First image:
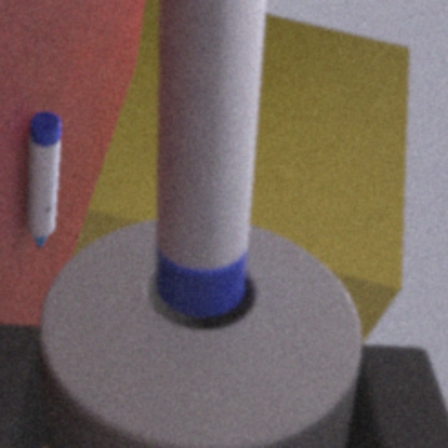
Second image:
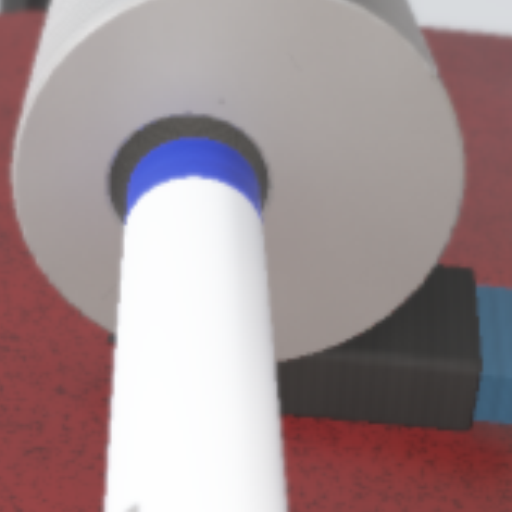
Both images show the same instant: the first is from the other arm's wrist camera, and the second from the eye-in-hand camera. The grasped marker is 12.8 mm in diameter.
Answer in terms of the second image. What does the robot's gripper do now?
It's lined up and straight, so guide it straight in.
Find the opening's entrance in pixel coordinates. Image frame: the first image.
(200, 288)
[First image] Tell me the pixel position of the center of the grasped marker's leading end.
(199, 289)
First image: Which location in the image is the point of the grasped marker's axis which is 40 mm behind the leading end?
(210, 42)
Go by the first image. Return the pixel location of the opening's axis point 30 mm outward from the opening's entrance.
(210, 111)
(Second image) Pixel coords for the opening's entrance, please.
(188, 187)
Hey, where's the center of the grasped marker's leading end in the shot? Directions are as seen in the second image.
(193, 190)
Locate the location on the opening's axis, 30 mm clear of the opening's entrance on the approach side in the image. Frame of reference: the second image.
(189, 362)
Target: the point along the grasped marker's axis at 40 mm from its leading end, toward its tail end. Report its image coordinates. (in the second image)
(195, 446)
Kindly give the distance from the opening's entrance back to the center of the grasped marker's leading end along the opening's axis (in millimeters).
0.2 mm
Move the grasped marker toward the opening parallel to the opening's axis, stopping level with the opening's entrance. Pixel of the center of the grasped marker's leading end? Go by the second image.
(193, 189)
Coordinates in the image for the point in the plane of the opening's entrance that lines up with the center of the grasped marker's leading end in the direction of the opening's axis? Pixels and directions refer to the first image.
(199, 290)
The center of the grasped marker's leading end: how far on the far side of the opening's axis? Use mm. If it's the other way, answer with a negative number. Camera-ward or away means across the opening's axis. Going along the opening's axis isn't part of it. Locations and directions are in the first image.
-0.5
